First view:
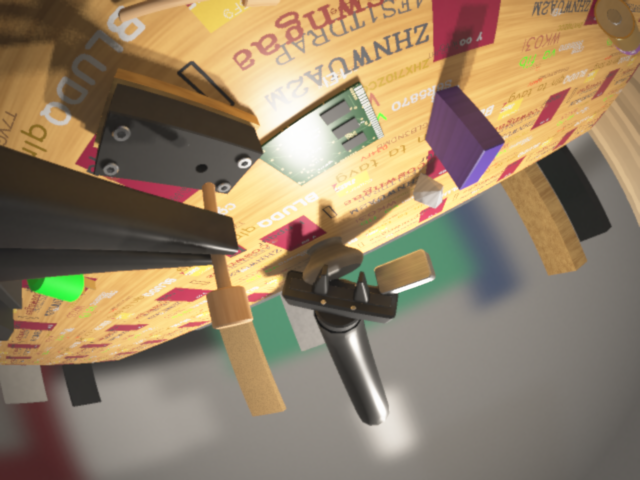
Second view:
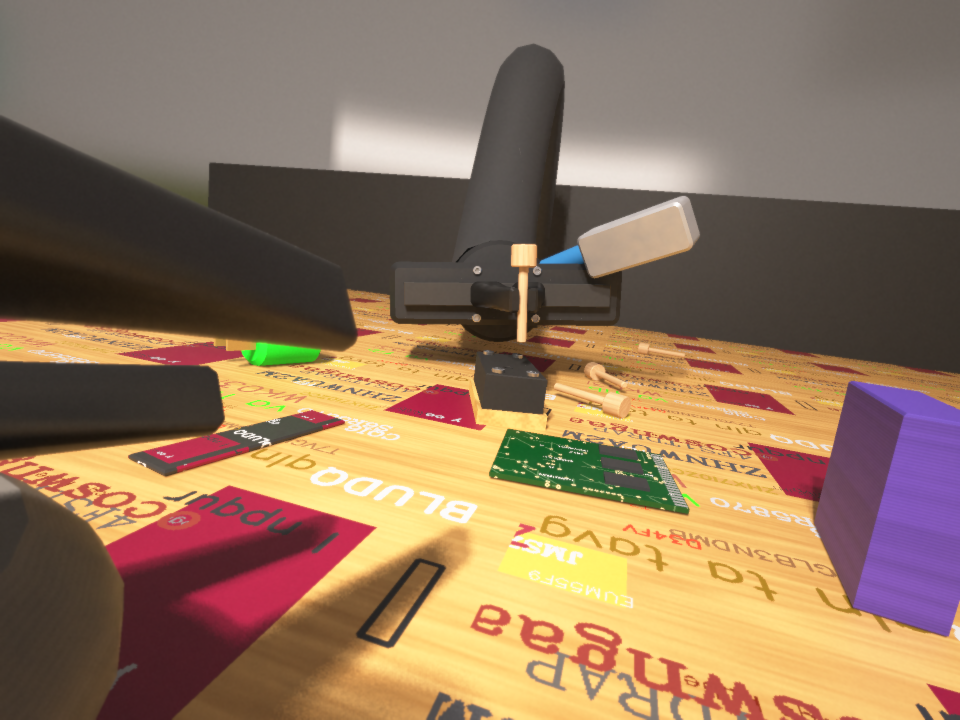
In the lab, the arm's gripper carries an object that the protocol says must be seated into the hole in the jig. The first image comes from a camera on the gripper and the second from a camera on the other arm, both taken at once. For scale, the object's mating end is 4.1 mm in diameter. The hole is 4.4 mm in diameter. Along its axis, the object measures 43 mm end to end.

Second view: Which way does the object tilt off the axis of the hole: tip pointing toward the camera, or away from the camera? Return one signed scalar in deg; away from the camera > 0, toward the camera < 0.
0

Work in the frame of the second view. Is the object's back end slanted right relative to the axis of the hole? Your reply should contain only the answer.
No

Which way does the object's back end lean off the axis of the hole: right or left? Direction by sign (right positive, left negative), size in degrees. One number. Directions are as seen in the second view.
-6

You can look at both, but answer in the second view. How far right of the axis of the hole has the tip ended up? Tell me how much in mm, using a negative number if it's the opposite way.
4.3

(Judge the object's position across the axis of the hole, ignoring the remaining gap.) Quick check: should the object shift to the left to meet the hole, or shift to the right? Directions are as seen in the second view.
It should shift to the left.

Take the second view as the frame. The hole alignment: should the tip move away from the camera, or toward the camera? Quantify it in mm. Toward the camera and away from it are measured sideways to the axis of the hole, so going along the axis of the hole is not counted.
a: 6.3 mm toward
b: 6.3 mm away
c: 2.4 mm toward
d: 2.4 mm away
c

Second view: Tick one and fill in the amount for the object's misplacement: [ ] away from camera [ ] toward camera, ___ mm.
Away from camera, 2.4 mm

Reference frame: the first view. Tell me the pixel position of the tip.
[208, 185]

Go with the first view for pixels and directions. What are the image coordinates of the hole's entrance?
[201, 168]

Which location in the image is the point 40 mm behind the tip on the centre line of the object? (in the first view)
[231, 315]

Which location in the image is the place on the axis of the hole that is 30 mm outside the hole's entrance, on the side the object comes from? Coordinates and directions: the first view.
[217, 245]

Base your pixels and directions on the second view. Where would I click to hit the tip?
[521, 342]

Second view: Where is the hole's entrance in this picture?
[508, 367]

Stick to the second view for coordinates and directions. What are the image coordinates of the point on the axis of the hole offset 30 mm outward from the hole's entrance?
[517, 300]

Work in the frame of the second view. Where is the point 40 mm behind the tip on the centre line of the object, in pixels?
[524, 250]

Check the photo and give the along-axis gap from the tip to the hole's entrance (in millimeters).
11.5 mm

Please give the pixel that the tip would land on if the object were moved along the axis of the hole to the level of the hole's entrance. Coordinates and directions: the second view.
[518, 367]

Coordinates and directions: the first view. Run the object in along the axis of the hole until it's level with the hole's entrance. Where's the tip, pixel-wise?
[203, 158]
